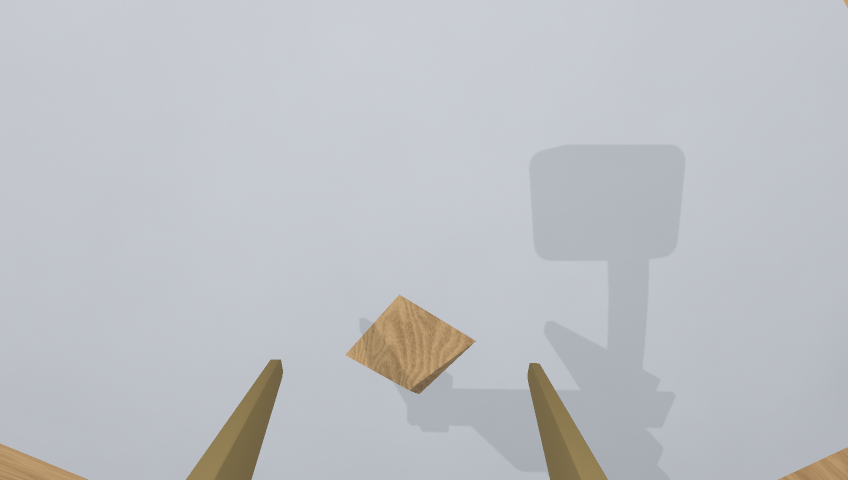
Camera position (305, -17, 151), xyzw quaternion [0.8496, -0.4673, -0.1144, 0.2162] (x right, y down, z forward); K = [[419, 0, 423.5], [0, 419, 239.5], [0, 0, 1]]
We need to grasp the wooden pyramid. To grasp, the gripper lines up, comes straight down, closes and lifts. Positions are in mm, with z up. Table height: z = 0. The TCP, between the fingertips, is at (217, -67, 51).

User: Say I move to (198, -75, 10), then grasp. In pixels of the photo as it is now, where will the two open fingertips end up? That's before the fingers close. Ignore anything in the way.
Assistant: (310, 331) and (494, 334)

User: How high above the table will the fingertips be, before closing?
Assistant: 10 mm

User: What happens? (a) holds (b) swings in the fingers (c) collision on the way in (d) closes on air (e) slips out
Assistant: e
